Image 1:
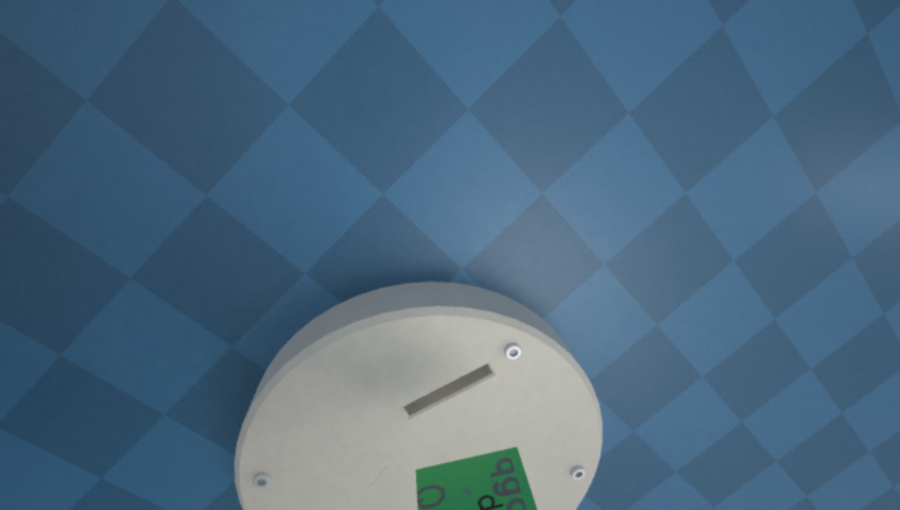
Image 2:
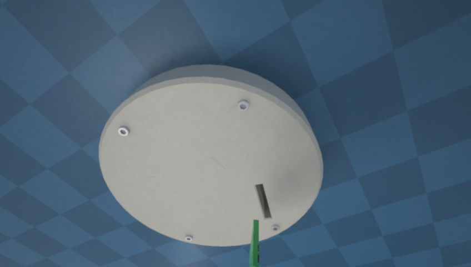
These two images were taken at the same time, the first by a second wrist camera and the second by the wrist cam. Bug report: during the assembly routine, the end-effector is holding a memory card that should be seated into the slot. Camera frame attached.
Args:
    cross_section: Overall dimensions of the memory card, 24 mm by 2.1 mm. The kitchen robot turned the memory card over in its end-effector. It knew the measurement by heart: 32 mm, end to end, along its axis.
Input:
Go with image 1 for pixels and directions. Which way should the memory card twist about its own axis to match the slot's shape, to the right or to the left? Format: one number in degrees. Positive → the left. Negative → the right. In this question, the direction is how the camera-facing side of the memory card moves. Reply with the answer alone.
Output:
16
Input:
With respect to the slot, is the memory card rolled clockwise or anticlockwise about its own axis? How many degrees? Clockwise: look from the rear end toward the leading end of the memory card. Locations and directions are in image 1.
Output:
16° clockwise
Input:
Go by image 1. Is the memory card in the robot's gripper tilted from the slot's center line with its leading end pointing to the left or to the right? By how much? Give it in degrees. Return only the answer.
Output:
2° right
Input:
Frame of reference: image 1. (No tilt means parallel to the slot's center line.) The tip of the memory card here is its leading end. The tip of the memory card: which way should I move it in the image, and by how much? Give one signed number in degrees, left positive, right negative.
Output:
2°
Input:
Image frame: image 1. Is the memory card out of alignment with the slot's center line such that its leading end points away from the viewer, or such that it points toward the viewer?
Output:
toward
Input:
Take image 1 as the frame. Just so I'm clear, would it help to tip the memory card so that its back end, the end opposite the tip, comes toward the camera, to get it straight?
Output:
Yes
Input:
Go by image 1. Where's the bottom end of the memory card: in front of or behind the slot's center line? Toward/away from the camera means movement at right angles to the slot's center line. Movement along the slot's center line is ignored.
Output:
behind
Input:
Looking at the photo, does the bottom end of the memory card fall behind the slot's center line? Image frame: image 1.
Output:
yes
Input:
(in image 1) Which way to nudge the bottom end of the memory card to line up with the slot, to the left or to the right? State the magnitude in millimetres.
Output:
0.9 mm left
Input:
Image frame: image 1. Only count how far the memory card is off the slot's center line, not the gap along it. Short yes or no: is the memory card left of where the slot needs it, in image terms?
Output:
No
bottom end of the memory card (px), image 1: (467, 460)
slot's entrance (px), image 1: (448, 391)
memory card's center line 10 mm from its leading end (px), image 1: (474, 499)
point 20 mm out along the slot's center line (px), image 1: (460, 448)
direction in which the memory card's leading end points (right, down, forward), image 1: [-0.12, -0.39, 0.91]
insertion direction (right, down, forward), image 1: [-0.14, -0.35, 0.93]
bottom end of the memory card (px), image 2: (253, 237)
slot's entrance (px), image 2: (264, 202)
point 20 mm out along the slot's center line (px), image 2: (266, 239)
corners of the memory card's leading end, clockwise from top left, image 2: (253, 219), (258, 219), (254, 253), (249, 253)
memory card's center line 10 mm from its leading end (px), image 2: (253, 259)
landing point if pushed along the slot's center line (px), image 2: (253, 203)
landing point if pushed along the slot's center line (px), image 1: (454, 406)
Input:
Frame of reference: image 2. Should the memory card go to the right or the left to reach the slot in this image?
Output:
The right
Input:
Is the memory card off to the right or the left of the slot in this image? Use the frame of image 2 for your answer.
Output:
The left
